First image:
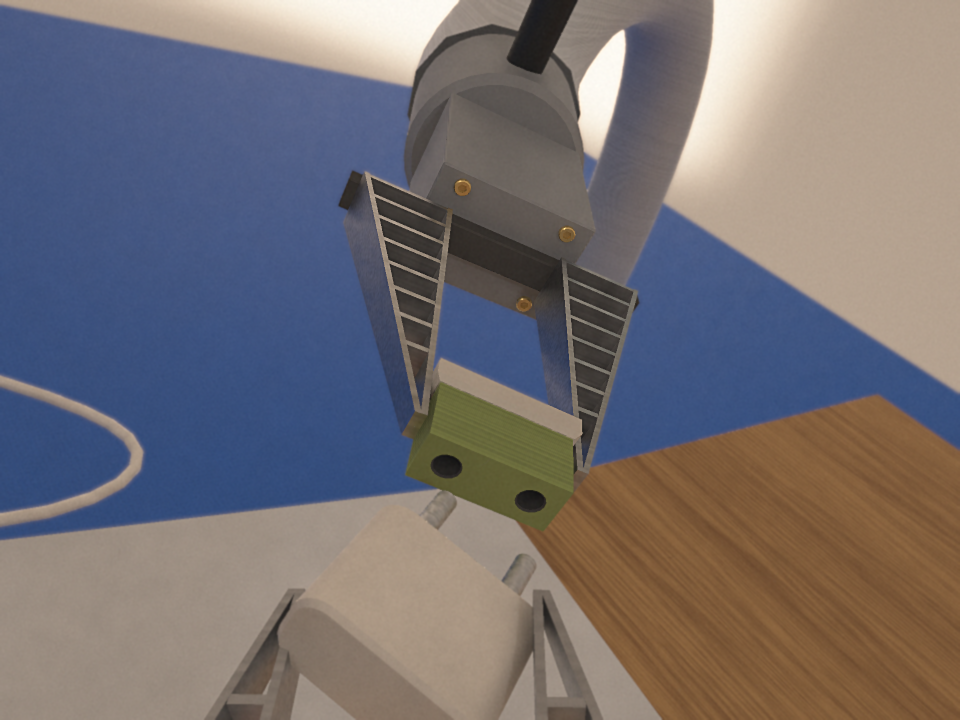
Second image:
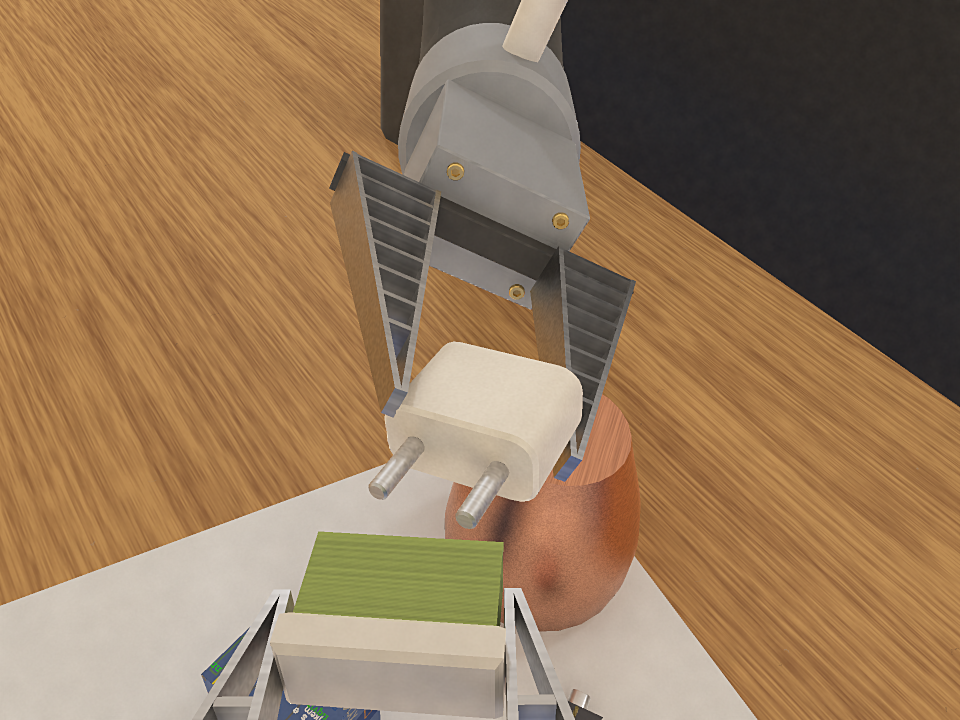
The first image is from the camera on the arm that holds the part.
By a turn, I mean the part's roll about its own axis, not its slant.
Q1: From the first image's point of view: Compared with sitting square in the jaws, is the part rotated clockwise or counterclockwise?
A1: clockwise

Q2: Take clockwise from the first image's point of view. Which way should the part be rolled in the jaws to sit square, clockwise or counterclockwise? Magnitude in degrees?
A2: 31° counterclockwise

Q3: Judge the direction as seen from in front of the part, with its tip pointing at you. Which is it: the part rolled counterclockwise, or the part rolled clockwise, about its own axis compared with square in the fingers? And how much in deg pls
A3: 31° counterclockwise

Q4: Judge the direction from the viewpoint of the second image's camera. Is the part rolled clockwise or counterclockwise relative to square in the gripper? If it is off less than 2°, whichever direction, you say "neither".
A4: counterclockwise
